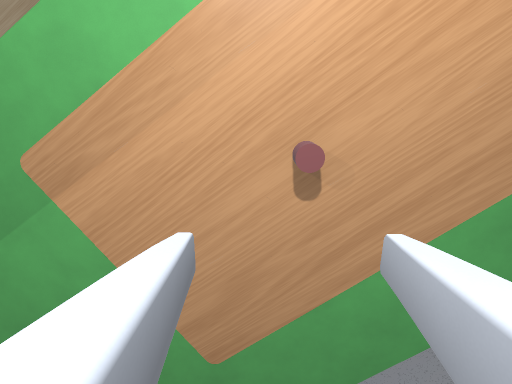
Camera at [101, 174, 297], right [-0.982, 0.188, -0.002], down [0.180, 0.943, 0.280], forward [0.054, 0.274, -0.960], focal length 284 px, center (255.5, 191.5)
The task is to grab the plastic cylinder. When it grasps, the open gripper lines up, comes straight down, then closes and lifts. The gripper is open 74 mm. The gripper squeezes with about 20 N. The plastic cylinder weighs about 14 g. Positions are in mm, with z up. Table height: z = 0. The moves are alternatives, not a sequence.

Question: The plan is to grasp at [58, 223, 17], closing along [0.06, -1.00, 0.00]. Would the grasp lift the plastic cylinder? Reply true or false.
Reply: true

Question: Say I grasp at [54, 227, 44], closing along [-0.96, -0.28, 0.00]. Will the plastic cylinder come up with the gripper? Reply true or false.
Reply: false

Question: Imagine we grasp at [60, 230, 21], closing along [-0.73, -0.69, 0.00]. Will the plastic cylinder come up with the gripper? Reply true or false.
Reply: true

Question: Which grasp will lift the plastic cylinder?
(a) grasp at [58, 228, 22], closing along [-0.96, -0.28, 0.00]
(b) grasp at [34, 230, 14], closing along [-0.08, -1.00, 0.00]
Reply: (a)

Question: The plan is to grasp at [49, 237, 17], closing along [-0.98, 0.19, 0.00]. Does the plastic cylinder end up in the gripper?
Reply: Yes.

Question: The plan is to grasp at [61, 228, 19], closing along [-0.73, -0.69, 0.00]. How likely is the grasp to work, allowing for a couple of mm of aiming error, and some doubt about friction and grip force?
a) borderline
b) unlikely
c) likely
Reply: c

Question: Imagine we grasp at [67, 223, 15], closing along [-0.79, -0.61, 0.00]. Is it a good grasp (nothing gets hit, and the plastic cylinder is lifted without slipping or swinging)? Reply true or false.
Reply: true
